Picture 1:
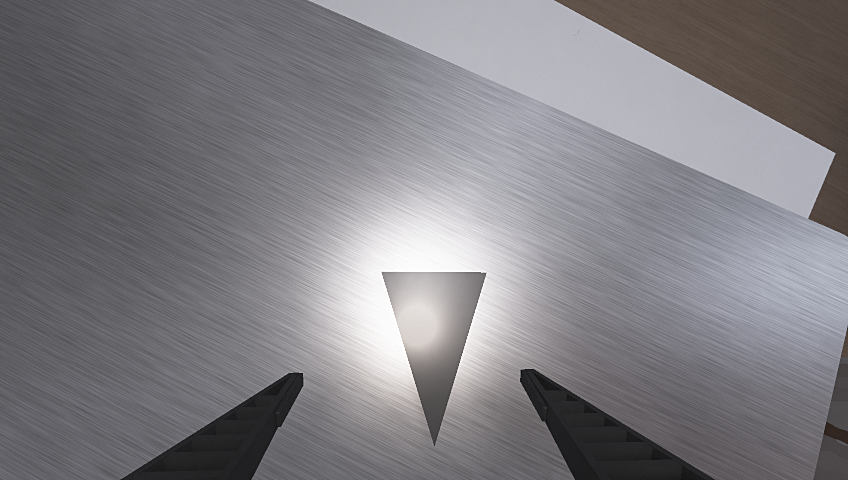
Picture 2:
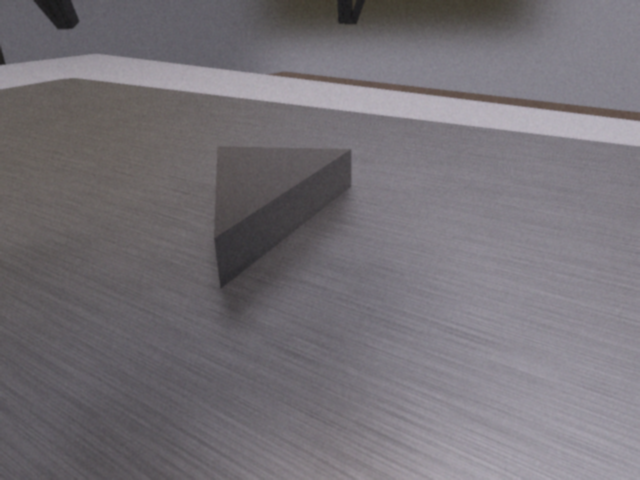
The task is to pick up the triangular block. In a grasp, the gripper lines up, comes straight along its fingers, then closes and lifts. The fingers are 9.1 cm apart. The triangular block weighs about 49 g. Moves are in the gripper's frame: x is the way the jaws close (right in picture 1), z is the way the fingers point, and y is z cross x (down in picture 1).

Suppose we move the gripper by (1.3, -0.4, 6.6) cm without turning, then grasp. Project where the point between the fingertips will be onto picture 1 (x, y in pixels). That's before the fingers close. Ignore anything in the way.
(434, 313)

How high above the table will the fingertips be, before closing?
1.4 cm

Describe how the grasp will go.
It's held firmly, and lifts cleanly.

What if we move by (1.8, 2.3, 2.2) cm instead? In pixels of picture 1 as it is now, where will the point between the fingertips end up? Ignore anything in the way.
(450, 397)

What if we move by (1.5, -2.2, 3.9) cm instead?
(441, 298)
